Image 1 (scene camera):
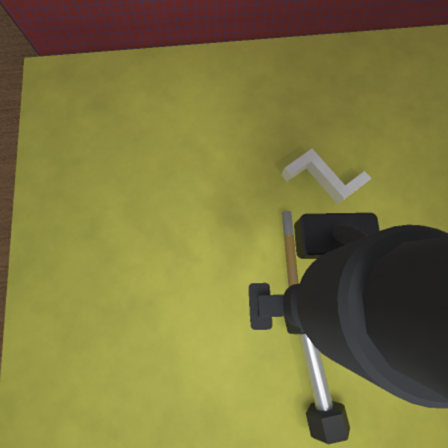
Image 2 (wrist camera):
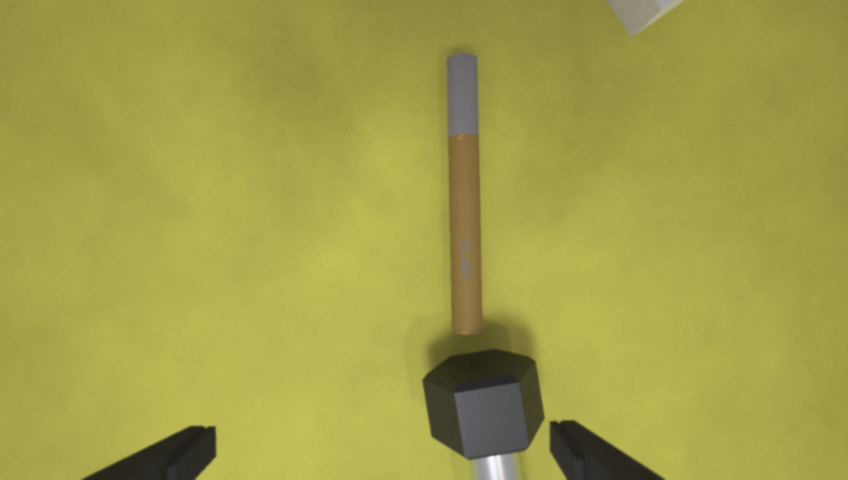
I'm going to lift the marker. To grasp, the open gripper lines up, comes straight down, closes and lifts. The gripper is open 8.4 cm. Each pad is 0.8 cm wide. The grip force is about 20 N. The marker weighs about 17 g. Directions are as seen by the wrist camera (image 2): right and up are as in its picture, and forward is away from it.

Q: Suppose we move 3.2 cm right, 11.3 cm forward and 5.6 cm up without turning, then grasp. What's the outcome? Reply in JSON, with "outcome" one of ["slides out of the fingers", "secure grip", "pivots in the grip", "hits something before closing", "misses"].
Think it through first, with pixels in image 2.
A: Open fingertips: (385, 229) and (548, 227)
Their height above the table: 0.8 cm
Way in: clear.
The fingers overlap it by 0.8 cm from their tips.
Width at the pads: 1.5 cm
Once gripped, the pads press on it about 5° from head-on.
Weight: about 17 g
Center of mass: (464, 195), 1.8 cm horizontally from the middle of where it's gripped
The pads can hold that.
Answer: {"outcome": "secure grip"}
